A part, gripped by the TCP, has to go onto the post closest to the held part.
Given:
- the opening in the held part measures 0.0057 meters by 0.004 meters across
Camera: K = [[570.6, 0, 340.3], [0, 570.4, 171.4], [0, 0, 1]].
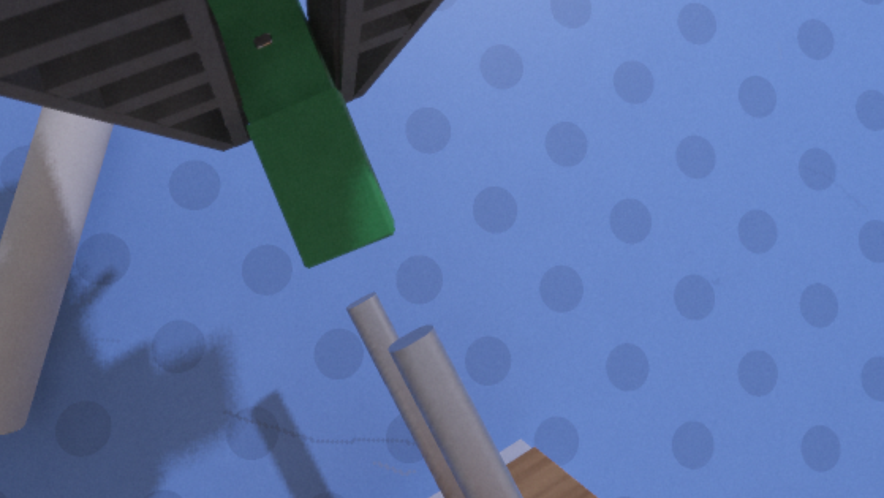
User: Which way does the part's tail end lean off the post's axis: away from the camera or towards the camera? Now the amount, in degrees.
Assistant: Towards, 2°
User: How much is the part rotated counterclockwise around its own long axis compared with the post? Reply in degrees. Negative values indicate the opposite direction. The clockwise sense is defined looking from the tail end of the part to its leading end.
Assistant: -15
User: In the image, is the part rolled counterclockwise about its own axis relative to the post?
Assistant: No
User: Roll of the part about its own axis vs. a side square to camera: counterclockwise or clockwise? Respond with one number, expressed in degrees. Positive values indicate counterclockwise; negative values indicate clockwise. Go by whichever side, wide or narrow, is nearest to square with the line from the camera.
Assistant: -8
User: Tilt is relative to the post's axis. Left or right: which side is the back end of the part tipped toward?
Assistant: Right
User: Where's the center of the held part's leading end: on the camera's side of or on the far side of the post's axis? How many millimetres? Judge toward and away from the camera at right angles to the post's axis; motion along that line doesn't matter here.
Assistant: Camera's side, 1.5 mm
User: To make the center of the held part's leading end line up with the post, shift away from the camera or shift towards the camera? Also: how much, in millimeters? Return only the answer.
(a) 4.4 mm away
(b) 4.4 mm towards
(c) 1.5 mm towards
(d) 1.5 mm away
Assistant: d
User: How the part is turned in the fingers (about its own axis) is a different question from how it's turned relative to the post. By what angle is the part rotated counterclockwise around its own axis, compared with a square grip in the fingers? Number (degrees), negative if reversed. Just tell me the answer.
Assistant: -15
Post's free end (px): [410, 337]
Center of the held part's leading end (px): [352, 245]
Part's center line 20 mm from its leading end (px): [278, 67]
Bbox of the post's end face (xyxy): [388, 324, 433, 351]
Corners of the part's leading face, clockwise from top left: [315, 254], [395, 222], [396, 234], [304, 270]
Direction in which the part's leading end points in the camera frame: [0.38, 0.92, 0.02]
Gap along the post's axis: 11.7 mm
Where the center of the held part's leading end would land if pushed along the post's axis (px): [405, 345]
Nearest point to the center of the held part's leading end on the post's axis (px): [359, 240]
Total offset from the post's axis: 1.7 mm
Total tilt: 5°
